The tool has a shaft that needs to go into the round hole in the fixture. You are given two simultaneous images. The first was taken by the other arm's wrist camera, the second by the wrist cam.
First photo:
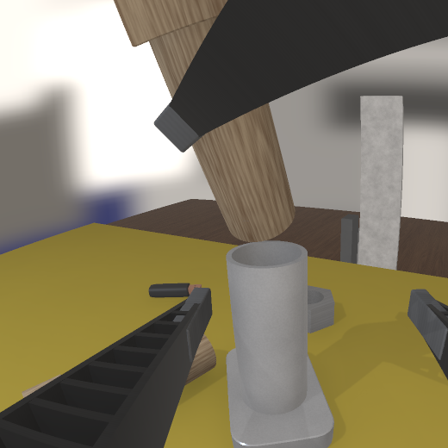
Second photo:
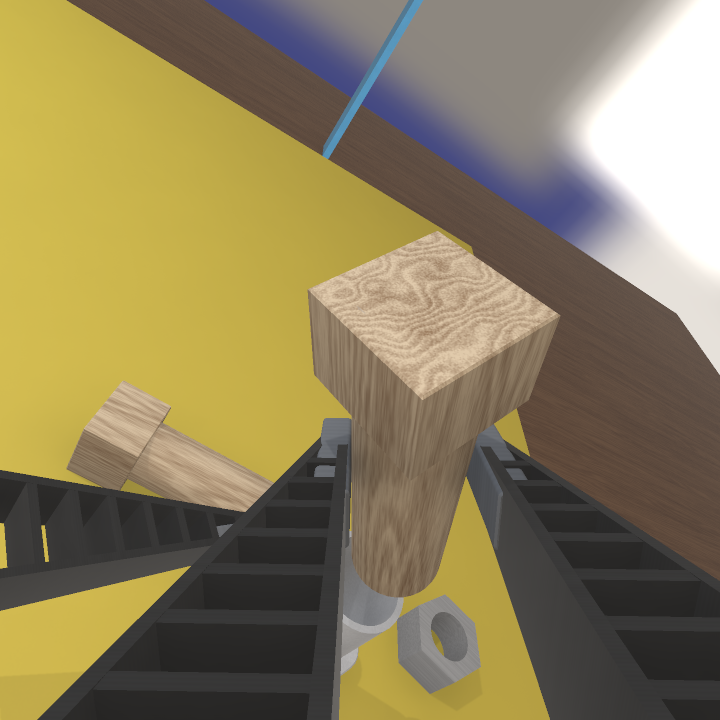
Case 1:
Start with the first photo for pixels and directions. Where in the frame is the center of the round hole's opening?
(266, 253)

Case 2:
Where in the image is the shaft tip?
(260, 215)

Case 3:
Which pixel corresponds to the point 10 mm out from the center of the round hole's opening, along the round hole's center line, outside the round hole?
(265, 230)

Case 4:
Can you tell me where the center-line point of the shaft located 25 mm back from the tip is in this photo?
(245, 171)

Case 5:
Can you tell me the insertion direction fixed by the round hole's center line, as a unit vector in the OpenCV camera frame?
[0.03, 0.94, 0.33]

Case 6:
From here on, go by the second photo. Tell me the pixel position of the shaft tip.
(395, 551)

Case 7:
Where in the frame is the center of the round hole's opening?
(362, 579)

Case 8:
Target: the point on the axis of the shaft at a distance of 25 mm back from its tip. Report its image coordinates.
(400, 517)

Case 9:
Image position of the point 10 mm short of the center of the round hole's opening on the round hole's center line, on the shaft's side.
(377, 567)

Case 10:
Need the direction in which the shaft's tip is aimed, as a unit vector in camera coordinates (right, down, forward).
[-0.01, 0.68, 0.73]

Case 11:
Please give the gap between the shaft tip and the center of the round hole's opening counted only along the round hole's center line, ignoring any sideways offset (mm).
15

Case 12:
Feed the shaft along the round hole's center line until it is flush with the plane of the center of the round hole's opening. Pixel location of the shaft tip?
(371, 569)

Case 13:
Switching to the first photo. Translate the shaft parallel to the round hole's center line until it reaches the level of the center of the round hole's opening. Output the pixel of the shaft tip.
(262, 248)

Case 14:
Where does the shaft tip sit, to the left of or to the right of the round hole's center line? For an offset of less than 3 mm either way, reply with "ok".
ok

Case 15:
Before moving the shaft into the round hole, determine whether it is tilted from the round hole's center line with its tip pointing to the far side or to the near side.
Far side

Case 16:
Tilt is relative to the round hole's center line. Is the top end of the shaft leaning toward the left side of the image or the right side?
Left side

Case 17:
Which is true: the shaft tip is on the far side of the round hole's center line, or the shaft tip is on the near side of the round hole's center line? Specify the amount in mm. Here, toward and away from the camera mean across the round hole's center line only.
6 mm to the far side

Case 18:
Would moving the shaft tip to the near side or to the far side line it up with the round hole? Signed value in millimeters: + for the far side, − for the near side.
-6

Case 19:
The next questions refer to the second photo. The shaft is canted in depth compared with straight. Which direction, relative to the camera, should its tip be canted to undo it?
Toward the camera
